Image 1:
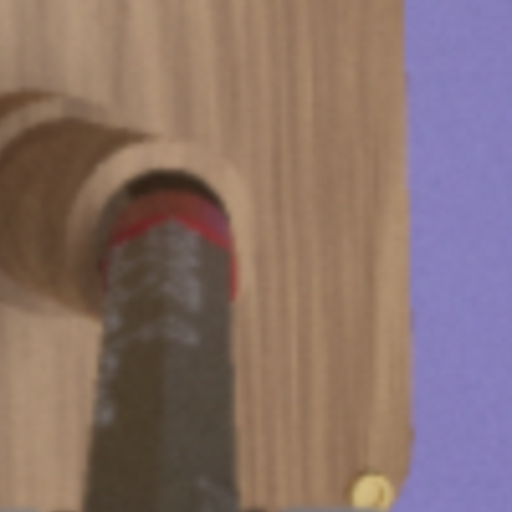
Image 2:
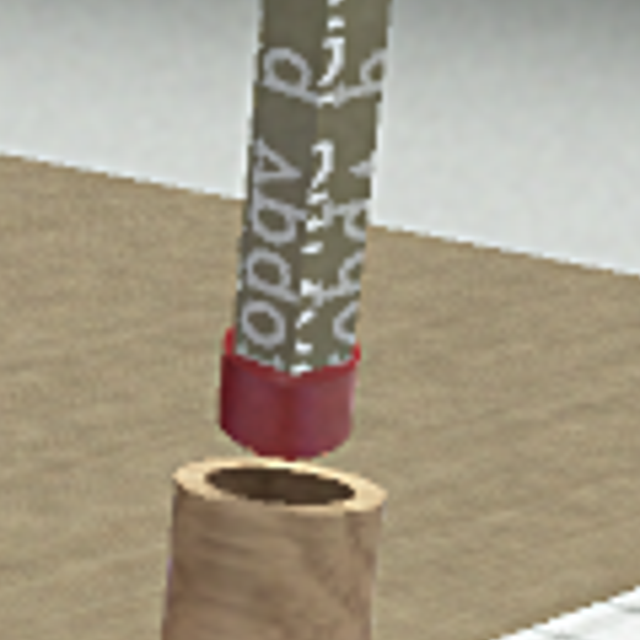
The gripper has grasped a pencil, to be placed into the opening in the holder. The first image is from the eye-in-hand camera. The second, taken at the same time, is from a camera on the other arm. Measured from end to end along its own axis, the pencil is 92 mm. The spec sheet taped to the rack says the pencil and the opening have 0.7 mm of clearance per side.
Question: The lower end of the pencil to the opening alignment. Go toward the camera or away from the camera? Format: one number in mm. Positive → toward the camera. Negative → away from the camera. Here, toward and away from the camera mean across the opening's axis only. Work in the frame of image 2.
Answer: -1.1
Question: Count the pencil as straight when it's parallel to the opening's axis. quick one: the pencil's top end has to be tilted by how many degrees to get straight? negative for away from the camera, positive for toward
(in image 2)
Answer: -21°
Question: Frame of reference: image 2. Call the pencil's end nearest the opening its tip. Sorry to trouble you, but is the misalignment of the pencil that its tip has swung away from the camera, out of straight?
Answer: Yes
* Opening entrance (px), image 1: (163, 240)
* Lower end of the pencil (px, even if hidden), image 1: (170, 251)
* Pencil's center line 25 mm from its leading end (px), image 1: (167, 347)
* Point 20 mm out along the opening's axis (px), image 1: (243, 266)
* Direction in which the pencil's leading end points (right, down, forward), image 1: [-0.02, -0.20, 0.98]
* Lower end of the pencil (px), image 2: (283, 429)
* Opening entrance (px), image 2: (279, 485)
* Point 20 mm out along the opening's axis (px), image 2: (302, 249)
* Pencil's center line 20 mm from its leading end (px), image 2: (303, 224)
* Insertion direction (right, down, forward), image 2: [-0.05, 0.98, 0.19]
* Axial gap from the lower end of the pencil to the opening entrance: 5.0 mm
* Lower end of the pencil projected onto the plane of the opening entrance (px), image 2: (277, 488)
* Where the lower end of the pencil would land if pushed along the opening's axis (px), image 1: (152, 245)
